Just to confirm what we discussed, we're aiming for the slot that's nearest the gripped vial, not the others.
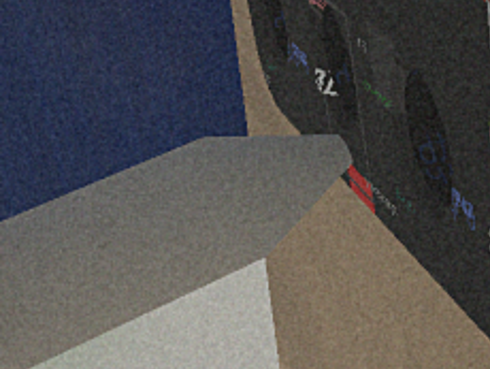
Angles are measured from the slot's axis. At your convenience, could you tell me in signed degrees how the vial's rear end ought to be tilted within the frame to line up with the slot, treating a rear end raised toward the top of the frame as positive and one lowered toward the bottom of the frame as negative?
+11°

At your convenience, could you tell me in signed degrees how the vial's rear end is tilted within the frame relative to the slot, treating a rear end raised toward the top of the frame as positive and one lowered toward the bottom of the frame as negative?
-11°

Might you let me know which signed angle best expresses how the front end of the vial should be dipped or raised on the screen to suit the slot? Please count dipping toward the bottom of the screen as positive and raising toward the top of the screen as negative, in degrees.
+11°

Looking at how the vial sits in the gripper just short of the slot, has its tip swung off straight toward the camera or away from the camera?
Its tip has swung 2° toward the camera.

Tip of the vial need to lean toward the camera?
No

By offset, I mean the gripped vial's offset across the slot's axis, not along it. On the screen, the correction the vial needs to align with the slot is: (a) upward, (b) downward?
(b) downward

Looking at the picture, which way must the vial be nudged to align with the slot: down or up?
Down

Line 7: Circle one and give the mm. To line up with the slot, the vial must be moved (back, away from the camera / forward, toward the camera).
Back, away from the camera, 3.1 mm

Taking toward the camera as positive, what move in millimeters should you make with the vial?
-3.1 mm
